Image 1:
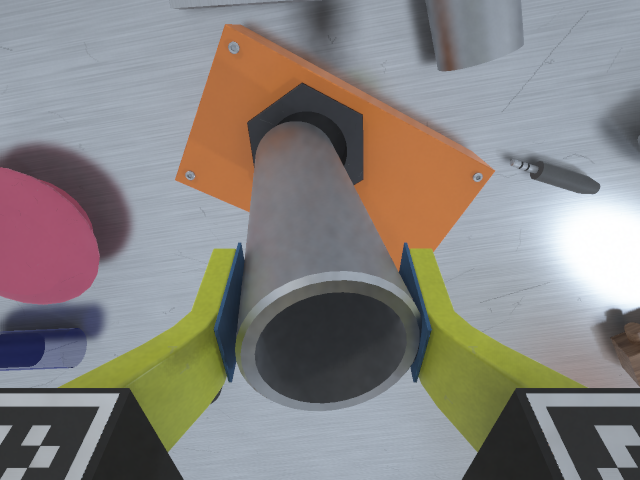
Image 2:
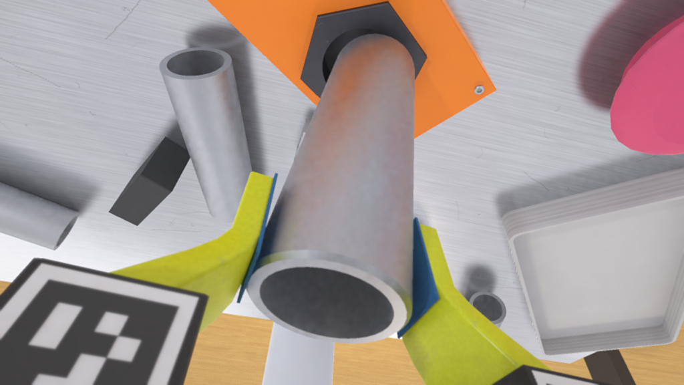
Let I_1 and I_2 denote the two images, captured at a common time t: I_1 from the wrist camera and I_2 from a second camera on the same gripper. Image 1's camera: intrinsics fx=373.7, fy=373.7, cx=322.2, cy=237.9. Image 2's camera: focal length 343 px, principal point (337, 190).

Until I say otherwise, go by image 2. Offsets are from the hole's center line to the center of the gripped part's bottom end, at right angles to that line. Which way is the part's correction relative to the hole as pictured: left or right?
Left
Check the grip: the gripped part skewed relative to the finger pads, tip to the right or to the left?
right
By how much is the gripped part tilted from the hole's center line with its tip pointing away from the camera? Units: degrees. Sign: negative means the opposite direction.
3.3
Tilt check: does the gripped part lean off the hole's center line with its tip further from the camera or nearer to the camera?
further
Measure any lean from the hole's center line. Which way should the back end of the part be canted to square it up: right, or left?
It should be canted right.
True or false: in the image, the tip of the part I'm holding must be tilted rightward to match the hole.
False
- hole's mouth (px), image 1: (307, 152)
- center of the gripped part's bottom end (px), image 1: (296, 162)
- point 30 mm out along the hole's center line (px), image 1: (304, 179)
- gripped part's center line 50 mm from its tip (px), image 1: (306, 219)
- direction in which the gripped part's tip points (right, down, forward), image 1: [-0.12, -0.49, 0.86]
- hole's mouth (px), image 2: (361, 69)
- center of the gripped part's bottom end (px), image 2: (373, 75)
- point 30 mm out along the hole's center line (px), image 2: (360, 110)
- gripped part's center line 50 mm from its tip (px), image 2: (357, 151)
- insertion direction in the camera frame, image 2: [0.06, -0.72, 0.69]
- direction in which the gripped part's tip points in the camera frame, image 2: [0.17, -0.68, 0.72]
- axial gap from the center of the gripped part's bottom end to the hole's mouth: 6.0 mm
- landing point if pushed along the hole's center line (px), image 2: (373, 68)
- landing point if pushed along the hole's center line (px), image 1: (296, 157)
